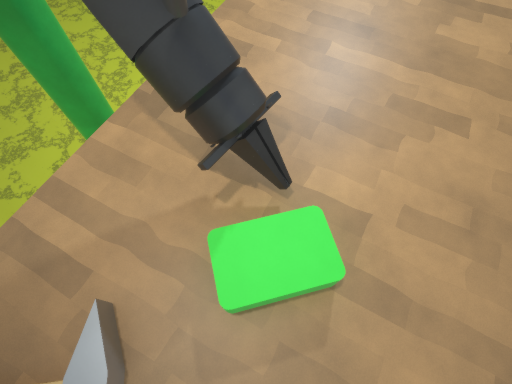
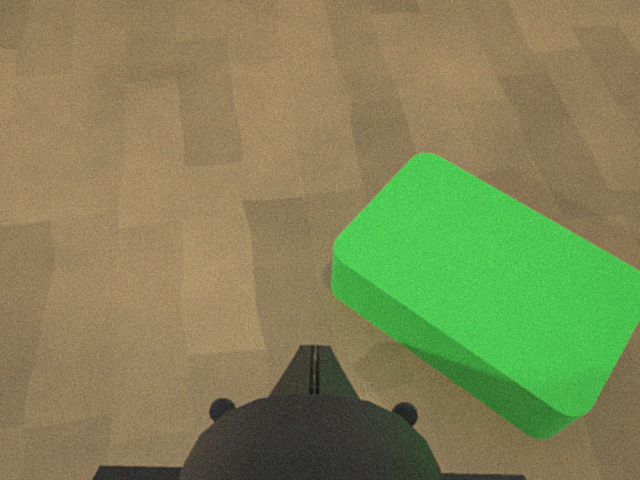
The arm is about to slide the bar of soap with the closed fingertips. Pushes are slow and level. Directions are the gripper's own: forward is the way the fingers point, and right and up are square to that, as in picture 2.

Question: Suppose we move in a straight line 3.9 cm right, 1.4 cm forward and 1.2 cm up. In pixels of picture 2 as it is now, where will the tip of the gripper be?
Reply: (437, 306)

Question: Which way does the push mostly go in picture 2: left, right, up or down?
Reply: right

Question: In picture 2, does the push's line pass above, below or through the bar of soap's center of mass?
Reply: Through it

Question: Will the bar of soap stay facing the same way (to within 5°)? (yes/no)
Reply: yes

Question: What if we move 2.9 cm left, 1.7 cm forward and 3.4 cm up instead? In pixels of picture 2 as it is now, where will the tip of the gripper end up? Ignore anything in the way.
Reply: (225, 229)

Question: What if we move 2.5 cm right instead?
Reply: (397, 358)

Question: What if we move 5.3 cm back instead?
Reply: (312, 476)

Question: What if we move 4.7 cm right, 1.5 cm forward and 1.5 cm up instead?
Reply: (461, 295)
